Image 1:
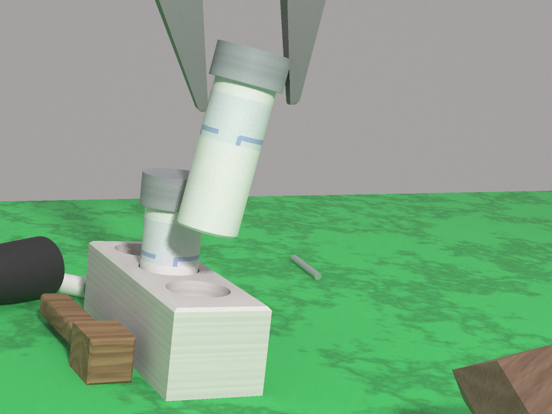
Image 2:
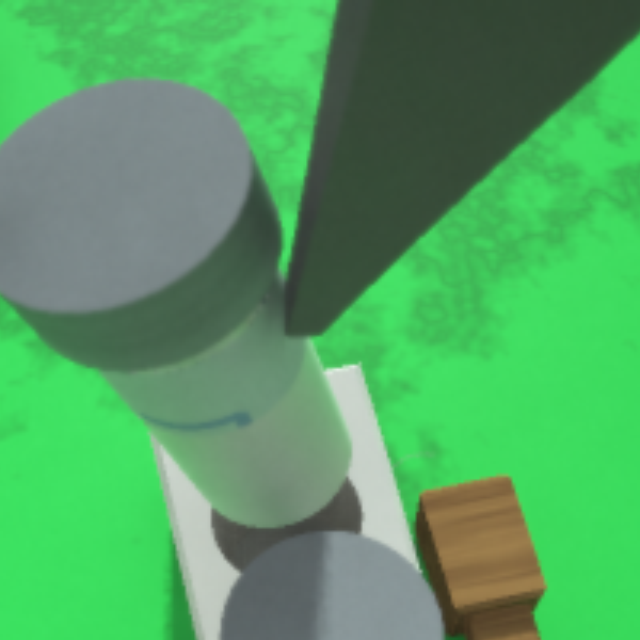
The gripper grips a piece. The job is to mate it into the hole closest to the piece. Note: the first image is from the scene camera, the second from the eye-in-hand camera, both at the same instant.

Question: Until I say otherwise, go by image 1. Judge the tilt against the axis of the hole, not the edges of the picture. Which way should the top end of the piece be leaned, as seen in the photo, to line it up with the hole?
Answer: Left

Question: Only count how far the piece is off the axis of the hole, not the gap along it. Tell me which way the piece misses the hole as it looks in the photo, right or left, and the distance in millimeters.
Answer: Right, 1 millimeter

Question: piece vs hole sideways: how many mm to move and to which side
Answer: 1 mm, left

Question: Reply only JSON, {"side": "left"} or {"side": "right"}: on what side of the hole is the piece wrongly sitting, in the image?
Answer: {"side": "right"}

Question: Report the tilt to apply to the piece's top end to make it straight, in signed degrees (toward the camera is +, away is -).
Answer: +3.2°

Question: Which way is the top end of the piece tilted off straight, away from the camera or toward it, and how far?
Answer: Away from the camera, 3.2 degrees
